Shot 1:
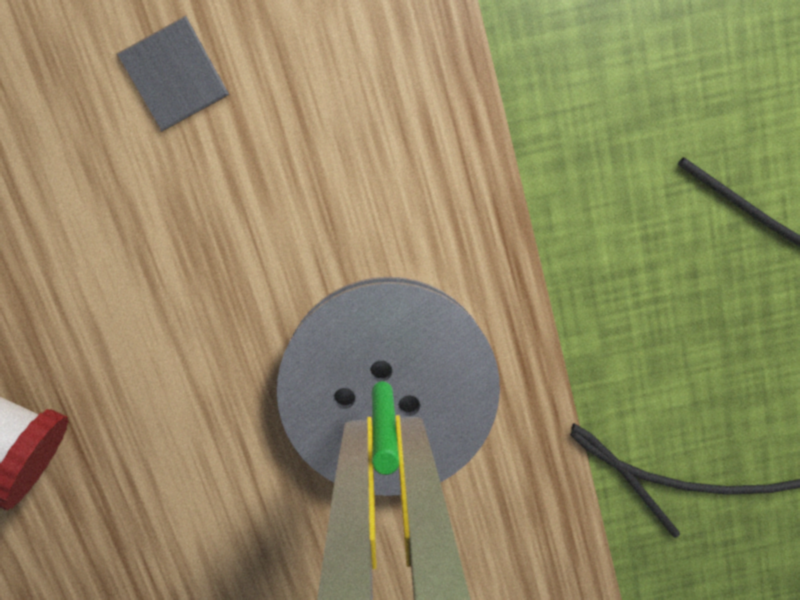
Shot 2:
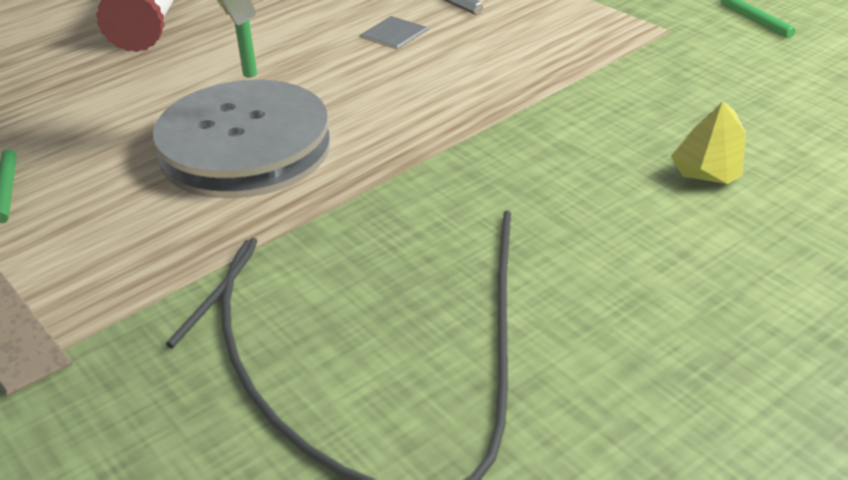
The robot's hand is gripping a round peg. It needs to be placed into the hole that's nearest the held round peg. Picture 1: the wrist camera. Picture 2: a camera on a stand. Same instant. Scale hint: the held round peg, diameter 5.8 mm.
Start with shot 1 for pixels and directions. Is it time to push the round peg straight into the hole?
Yes. It's lined up and straight, so slide it straight in.
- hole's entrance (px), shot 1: [381, 371]
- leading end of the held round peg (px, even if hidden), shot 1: [382, 391]
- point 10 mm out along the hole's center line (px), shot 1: [381, 381]
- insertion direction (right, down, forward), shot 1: [-0.04, -0.21, 0.98]
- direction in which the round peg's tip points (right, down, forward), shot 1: [-0.04, -0.21, 0.98]
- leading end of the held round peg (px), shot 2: [250, 74]
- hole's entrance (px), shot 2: [256, 114]
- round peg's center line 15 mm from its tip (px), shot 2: [244, 39]
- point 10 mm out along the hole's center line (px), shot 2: [252, 92]
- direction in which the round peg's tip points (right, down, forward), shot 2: [0.04, 0.79, 0.61]
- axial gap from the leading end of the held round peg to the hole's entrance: 17.8 mm
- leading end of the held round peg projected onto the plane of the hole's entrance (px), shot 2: [256, 114]
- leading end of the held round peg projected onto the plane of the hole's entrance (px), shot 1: [381, 370]
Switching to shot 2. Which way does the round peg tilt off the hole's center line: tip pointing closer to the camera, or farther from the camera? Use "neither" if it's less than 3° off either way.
neither
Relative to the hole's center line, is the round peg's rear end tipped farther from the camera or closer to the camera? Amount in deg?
0.0°
